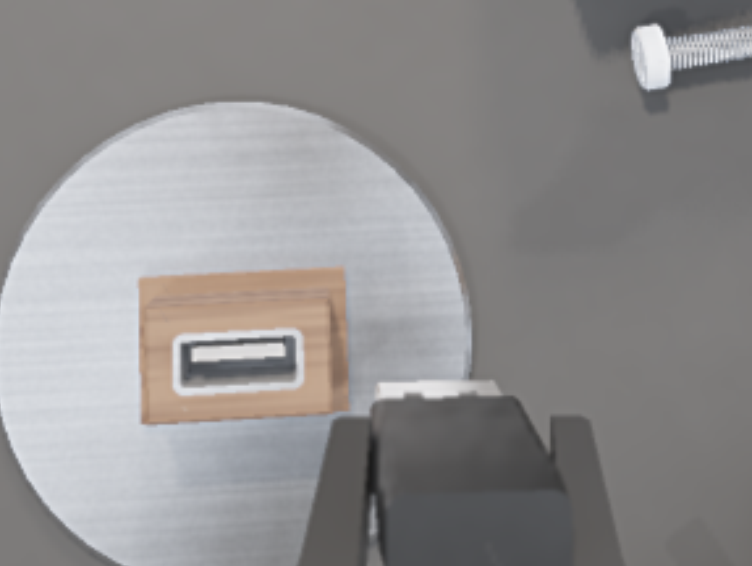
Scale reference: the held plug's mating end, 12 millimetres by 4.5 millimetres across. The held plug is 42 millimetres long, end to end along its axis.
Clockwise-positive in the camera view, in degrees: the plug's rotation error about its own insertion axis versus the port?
2.2°

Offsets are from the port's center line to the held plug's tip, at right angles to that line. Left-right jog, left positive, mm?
20 mm

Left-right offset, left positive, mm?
-20 mm

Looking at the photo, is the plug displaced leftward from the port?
No

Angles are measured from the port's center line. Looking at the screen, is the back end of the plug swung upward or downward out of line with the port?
downward

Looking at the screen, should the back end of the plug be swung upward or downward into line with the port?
upward

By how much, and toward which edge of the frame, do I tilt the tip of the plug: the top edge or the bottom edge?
3.3° toward the bottom edge

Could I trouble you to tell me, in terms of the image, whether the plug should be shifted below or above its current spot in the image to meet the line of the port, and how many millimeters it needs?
Above, 3 mm
